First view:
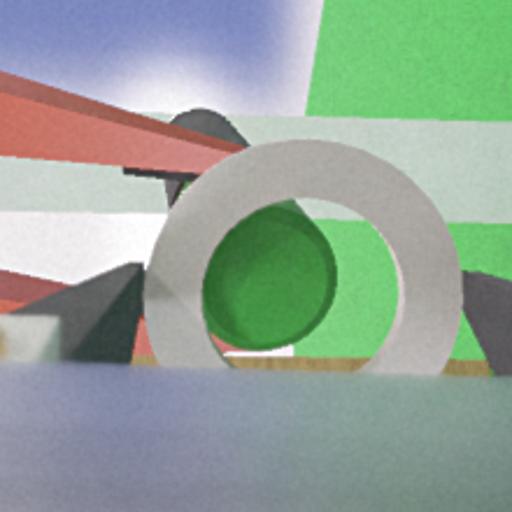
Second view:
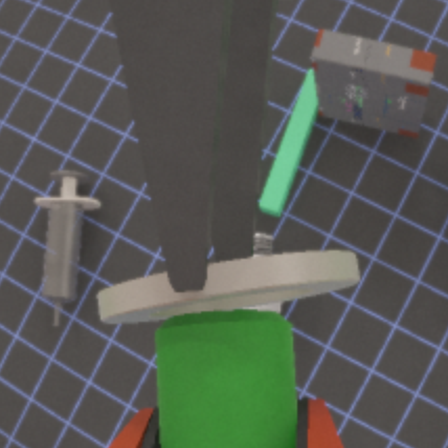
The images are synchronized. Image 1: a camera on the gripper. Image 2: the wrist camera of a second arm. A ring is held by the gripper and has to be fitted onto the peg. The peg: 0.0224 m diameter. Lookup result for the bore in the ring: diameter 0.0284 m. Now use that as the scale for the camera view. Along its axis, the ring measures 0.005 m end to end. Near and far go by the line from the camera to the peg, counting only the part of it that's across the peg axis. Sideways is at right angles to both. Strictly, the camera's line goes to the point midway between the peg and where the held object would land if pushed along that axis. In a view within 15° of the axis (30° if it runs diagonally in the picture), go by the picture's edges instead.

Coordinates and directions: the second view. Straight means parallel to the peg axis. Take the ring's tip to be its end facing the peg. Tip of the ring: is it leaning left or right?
Right.
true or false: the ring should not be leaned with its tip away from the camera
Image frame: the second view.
true
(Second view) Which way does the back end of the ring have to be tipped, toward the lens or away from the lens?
Away from the lens
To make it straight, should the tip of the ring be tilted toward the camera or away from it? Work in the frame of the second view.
The tip should be tilted 4.0° toward the camera.
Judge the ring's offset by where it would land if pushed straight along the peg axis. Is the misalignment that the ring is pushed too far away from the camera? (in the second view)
Yes
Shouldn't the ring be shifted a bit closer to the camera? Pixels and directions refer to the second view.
Yes
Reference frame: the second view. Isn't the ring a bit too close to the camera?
No
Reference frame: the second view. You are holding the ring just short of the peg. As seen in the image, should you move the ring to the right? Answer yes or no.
No
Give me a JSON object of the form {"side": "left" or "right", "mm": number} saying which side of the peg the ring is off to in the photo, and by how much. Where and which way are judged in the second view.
{"side": "right", "mm": 1.5}
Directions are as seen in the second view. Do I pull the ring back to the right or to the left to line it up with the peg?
left
